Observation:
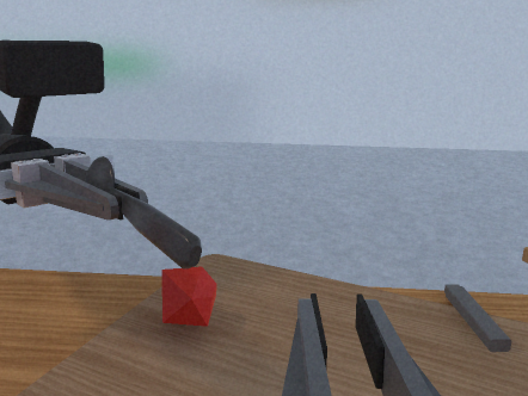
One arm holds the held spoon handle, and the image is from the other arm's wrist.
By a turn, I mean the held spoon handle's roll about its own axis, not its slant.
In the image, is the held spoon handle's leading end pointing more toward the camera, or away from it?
Toward

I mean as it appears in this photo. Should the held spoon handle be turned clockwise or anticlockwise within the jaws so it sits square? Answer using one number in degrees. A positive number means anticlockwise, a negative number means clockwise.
20
